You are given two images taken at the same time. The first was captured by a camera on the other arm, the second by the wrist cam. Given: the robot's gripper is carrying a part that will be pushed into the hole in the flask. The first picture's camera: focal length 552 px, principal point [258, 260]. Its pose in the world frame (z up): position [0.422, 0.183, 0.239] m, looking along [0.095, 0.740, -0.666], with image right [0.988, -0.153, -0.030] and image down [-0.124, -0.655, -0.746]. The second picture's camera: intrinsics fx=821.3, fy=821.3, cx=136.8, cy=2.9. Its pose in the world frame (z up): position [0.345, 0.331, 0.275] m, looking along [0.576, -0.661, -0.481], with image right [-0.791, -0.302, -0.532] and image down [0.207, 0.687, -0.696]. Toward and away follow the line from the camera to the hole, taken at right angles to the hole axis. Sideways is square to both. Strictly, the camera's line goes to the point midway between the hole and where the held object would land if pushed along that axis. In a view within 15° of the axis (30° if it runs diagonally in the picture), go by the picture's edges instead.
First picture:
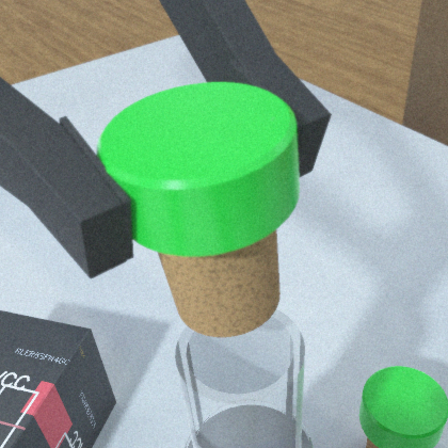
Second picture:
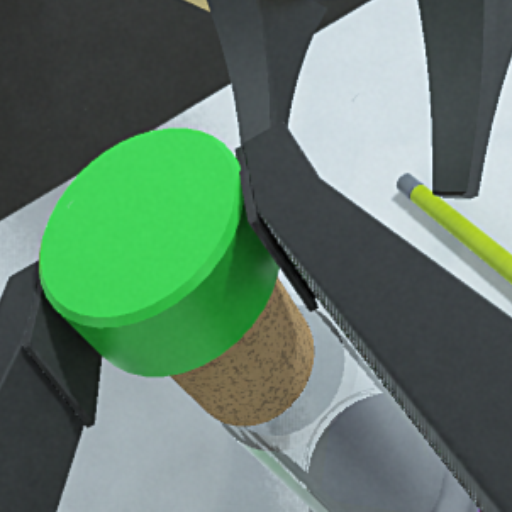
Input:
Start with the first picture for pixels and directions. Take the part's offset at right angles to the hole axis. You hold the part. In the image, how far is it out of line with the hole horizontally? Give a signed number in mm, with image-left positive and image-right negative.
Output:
+1.7 mm

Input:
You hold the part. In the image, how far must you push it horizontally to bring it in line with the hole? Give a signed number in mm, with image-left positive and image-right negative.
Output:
-1.7 mm

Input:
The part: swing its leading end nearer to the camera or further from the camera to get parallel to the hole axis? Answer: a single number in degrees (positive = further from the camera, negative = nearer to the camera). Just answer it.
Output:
-1

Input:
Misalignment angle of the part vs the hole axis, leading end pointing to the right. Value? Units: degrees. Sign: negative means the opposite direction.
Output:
4

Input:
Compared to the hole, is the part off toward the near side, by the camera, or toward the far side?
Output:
Toward the far side, 4.7 mm.

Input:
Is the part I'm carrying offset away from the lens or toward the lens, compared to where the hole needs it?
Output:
It's offset away from the lens.
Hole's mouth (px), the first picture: [240, 348]
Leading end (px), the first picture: [228, 296]
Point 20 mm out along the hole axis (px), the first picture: [235, 288]
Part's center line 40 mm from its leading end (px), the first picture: [198, 143]
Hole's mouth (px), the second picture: [281, 366]
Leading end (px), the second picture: [250, 358]
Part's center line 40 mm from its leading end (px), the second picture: [145, 228]
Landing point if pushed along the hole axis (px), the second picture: [283, 392]
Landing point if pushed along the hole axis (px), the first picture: [231, 333]

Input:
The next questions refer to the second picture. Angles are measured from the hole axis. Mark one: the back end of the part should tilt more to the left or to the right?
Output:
left

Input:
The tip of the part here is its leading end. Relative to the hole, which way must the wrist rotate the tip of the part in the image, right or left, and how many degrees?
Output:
Right, 3 degrees
